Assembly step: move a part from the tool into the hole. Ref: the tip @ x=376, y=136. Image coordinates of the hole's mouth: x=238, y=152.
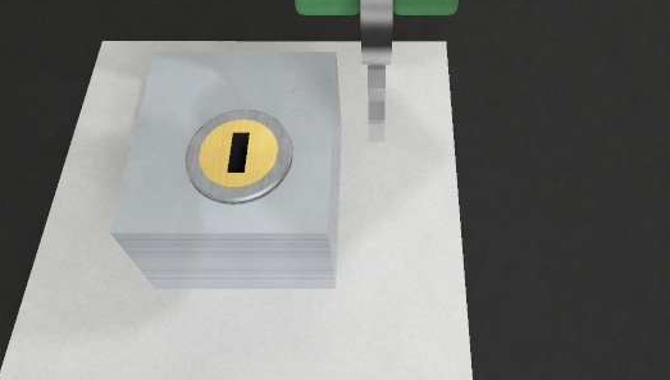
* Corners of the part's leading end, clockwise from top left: x=369, y=130, x=384, y=130, x=384, y=142, x=369, y=142
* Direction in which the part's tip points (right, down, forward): [0.00, 0.58, 0.82]
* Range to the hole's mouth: 11.8 cm
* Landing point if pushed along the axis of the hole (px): x=376, y=159
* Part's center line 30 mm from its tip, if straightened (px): x=376, y=11

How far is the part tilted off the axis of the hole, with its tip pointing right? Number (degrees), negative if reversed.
0

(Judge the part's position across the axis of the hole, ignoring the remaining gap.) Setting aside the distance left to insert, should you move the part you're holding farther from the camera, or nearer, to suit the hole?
Farther

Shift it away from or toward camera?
Away
